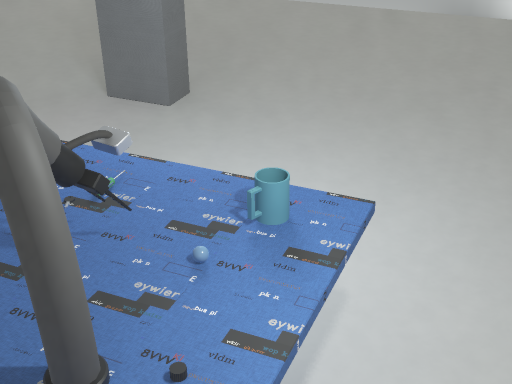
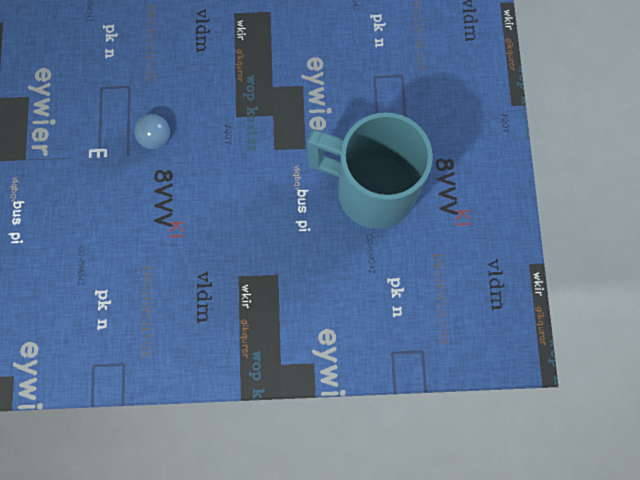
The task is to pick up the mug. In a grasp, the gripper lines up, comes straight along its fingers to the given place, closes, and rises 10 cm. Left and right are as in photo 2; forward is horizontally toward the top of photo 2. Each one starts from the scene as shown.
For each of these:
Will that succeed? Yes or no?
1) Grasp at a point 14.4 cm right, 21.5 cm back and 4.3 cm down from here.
No
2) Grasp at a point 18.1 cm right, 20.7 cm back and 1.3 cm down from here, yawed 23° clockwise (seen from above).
Yes
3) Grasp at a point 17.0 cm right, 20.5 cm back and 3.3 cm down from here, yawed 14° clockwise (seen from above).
Yes
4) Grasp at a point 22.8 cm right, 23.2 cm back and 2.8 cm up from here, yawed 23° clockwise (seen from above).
No
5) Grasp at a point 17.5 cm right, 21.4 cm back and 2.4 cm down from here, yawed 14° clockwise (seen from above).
Yes
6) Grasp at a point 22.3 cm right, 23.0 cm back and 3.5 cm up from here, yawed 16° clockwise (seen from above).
No
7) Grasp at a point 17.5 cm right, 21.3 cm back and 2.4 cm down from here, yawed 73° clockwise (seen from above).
No
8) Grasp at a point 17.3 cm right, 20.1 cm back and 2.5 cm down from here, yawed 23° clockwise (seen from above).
Yes
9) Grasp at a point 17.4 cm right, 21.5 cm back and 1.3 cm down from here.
Yes
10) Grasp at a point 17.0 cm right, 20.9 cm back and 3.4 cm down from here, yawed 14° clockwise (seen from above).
Yes
